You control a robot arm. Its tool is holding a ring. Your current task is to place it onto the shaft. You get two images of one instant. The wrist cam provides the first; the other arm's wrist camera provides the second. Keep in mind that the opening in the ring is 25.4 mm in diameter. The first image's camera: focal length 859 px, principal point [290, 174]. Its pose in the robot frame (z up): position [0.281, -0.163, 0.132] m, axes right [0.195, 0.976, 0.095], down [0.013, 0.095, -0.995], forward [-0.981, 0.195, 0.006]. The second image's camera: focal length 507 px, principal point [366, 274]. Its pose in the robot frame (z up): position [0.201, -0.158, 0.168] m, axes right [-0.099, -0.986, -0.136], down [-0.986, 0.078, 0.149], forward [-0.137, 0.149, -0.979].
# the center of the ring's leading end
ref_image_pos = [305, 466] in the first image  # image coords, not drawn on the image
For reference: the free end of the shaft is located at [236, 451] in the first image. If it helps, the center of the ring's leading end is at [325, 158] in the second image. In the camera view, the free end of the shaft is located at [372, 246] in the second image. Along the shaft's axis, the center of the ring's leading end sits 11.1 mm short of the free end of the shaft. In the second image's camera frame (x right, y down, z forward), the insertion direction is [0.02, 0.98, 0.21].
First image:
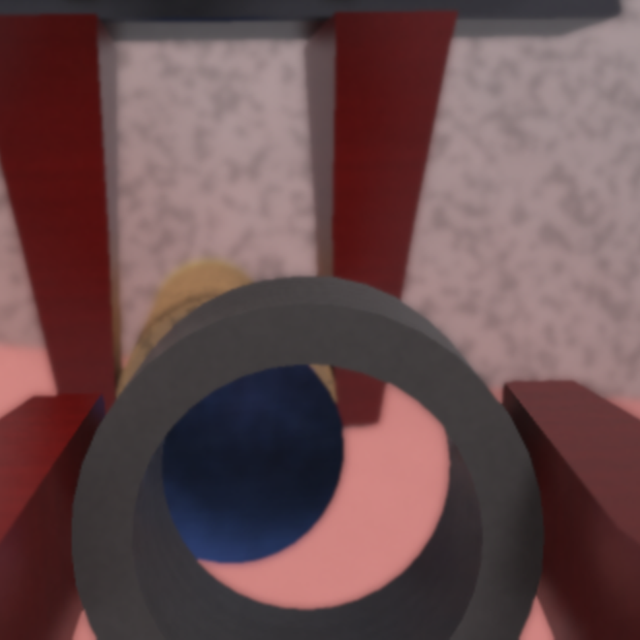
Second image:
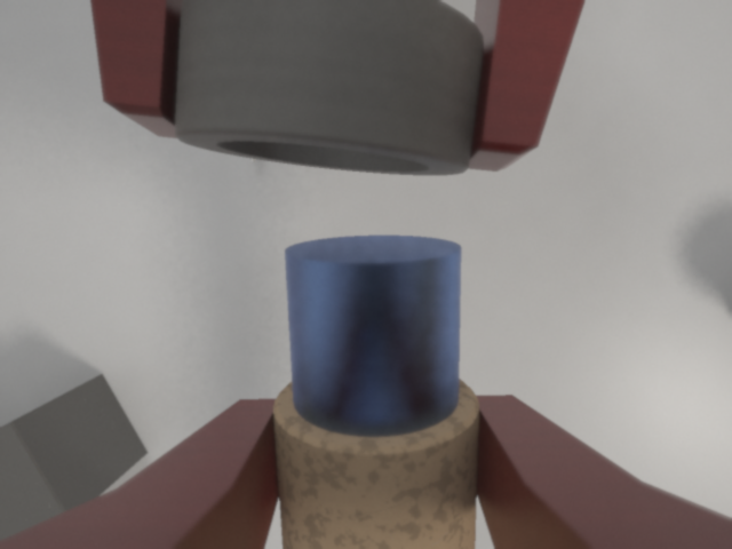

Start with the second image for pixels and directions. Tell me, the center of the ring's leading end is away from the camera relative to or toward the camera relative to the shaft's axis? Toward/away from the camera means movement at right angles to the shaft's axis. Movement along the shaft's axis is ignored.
toward
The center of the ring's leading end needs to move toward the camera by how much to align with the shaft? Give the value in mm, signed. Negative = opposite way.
-0.9
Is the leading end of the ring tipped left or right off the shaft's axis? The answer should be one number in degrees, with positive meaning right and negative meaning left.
-7
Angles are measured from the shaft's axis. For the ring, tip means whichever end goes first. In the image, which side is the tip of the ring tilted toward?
Left
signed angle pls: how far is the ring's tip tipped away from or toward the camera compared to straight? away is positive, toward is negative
-5°
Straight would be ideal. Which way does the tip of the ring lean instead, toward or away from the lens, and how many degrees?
Toward the lens, 5°
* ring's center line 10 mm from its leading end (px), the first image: [306, 515]
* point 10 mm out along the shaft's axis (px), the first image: [242, 480]
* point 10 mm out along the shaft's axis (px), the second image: [371, 166]
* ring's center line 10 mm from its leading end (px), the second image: [333, 72]
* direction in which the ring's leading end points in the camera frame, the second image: [-0.10, 0.99, 0.13]
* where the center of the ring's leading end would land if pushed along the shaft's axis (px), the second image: [328, 249]
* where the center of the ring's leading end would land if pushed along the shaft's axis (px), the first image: [290, 436]
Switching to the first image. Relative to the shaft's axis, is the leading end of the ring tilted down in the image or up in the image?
up
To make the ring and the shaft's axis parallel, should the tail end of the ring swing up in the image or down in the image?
up
